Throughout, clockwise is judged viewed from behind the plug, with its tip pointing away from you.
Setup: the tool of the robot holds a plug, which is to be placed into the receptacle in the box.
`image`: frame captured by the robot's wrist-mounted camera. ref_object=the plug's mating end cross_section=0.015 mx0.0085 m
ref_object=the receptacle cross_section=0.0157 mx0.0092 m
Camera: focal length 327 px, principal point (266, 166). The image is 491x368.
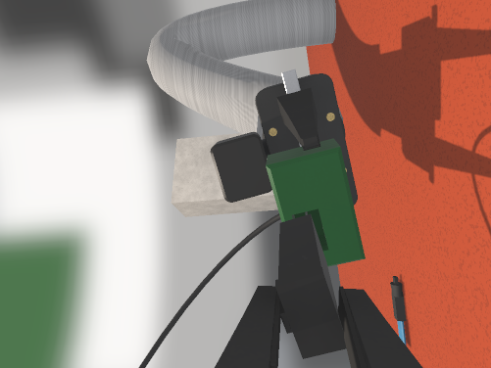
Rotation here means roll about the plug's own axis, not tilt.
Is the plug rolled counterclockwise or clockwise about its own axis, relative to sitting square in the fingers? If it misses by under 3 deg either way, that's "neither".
counterclockwise
